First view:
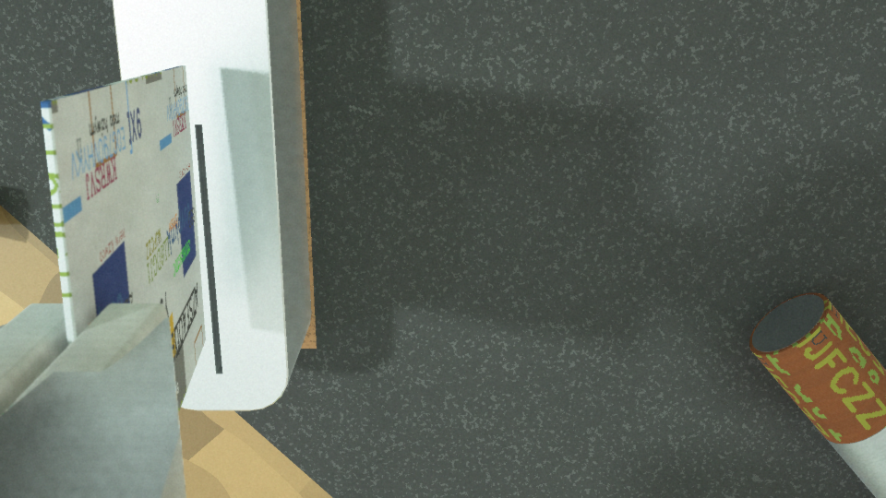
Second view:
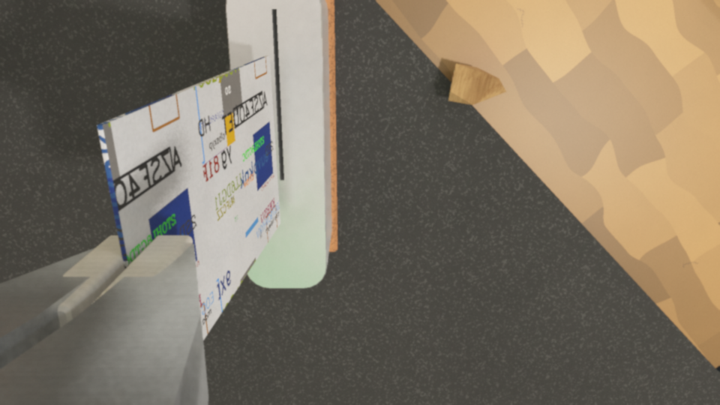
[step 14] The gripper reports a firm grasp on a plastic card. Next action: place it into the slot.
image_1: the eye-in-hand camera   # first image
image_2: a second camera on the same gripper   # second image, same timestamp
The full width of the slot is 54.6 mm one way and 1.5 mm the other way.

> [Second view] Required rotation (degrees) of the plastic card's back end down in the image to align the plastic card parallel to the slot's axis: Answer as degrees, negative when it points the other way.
-4
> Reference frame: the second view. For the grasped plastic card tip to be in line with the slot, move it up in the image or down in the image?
Up
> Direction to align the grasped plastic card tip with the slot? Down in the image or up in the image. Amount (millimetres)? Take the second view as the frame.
12.8 mm up
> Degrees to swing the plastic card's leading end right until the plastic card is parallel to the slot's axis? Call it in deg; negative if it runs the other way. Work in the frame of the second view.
-8
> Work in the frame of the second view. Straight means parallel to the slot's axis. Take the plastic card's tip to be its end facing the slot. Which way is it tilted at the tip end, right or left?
right
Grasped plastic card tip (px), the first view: (193, 207)
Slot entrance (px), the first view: (209, 254)
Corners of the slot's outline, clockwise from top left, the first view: (195, 128), (202, 128), (222, 370), (215, 370)
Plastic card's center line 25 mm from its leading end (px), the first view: (173, 236)
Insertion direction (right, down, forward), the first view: [0.00, -0.30, 0.95]
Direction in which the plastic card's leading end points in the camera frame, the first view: [-0.13, -0.24, 0.96]
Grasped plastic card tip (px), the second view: (274, 144)
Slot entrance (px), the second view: (278, 98)
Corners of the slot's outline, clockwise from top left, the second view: (271, 11), (276, 12), (284, 177), (279, 177)
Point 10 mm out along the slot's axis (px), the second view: (273, 103)
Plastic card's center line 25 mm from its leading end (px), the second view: (248, 169)
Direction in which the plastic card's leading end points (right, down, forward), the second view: [0.13, -0.37, 0.92]
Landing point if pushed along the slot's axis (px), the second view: (278, 137)
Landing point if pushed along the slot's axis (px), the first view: (206, 195)
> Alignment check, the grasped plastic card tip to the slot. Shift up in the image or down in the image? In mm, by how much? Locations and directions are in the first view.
12.8 mm down
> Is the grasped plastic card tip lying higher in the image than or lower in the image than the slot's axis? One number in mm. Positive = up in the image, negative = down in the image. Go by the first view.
12.8
